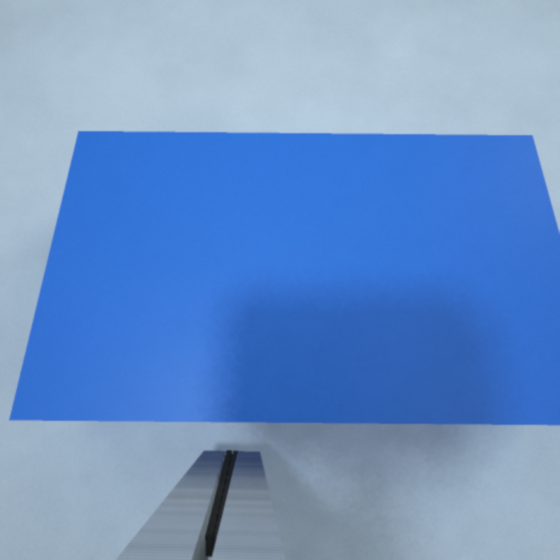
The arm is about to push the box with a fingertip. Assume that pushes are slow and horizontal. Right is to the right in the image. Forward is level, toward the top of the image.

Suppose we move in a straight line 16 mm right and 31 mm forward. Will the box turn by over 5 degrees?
No.

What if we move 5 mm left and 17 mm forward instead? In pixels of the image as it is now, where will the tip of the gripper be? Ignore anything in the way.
[217, 393]
